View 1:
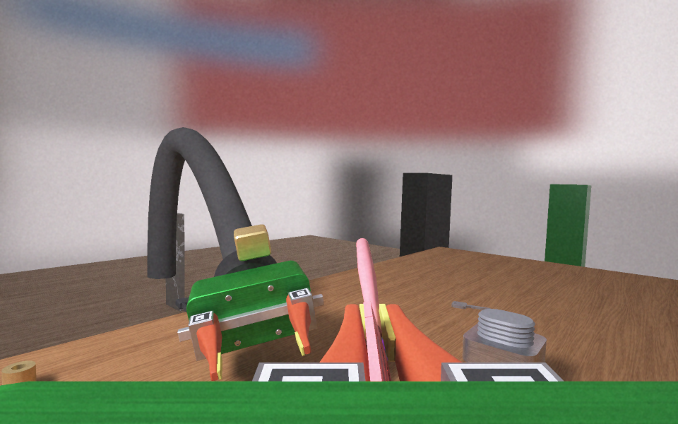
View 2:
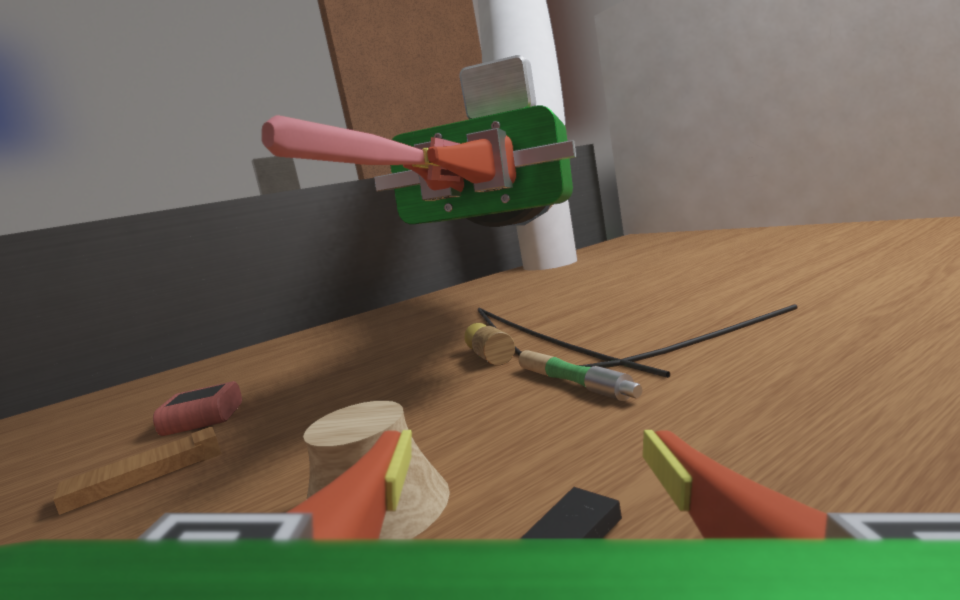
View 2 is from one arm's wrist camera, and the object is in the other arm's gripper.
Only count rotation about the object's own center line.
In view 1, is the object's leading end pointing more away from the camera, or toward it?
Away

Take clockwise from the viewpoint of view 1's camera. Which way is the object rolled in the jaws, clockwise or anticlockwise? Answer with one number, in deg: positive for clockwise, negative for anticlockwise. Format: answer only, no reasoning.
-16

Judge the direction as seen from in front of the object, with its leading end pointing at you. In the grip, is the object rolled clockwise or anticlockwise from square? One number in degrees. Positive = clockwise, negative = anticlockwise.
16

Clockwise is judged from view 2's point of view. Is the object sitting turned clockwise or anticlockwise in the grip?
Clockwise

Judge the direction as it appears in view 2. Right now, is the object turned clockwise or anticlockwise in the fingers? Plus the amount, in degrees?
Clockwise, 16°
